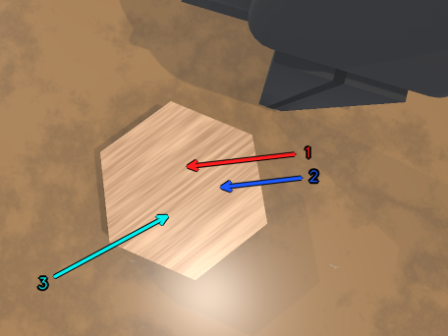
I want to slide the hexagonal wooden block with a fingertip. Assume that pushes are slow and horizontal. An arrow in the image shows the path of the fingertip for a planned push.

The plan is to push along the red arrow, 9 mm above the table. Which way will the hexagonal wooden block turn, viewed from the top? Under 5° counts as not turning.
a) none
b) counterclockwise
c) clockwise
b
